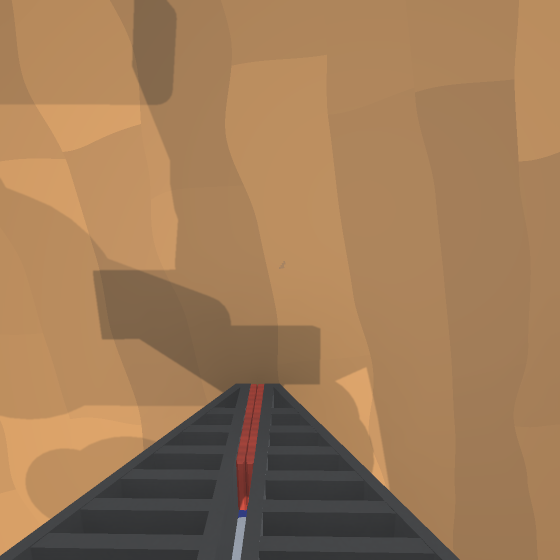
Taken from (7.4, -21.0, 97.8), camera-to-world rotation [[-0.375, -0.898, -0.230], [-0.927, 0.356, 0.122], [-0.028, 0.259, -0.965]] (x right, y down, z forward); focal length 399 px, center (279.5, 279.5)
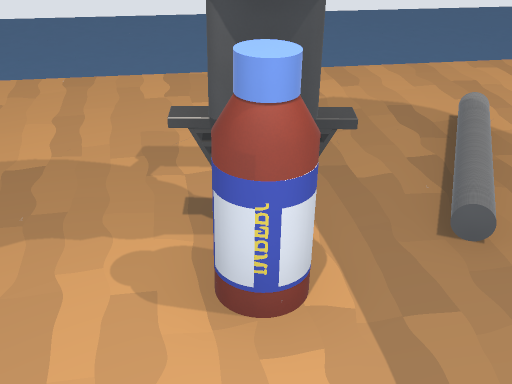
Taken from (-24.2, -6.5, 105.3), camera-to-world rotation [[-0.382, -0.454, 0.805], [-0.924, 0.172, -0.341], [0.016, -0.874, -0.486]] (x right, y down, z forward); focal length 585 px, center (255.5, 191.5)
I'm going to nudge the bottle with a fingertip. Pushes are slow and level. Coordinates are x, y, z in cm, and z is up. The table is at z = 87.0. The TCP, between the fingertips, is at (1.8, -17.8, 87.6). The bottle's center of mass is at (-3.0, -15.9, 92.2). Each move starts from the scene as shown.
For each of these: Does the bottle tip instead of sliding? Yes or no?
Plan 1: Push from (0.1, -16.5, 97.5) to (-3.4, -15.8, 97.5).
Yes
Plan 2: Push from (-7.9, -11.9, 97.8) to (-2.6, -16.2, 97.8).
Yes
